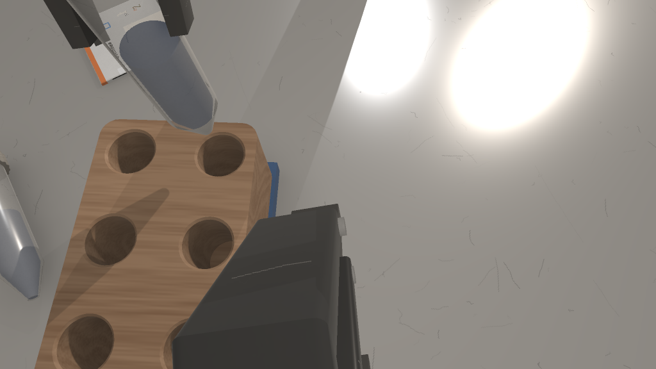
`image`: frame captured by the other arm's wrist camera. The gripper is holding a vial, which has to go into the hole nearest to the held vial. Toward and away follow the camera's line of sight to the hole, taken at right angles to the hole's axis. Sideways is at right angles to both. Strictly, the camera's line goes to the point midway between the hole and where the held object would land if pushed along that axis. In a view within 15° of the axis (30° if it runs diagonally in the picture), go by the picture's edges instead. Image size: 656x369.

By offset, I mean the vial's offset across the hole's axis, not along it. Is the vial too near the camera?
No
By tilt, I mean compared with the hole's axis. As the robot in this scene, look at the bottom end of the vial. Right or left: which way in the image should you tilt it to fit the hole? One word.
left
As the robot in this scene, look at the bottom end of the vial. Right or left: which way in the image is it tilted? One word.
right
